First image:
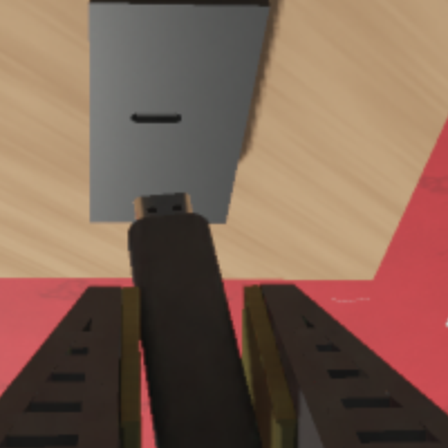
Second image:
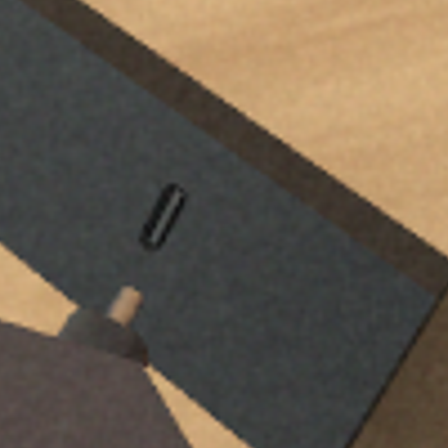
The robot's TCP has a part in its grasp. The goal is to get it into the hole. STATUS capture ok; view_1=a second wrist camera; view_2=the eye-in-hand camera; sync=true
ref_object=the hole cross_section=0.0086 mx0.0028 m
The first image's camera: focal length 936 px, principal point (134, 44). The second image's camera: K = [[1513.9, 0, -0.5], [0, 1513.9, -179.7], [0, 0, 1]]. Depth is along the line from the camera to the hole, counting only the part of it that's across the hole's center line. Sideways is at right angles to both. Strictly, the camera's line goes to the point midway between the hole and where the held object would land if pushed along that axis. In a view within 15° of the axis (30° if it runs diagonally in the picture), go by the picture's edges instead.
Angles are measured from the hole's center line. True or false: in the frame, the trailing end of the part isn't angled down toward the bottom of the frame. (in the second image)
False

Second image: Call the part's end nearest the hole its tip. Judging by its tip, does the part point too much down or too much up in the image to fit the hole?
up

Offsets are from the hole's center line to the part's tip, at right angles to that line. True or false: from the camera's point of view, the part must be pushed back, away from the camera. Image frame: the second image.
True

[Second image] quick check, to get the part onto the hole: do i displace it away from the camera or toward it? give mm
away from the camera, 2.4 mm

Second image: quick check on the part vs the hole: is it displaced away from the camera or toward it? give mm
toward the camera, 2.4 mm

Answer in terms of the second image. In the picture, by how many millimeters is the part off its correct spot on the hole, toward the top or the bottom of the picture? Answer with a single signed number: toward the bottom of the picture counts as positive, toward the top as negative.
+5.7 mm

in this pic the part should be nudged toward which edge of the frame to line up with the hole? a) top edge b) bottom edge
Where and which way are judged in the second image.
a

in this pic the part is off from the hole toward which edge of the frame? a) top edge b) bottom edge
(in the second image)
b
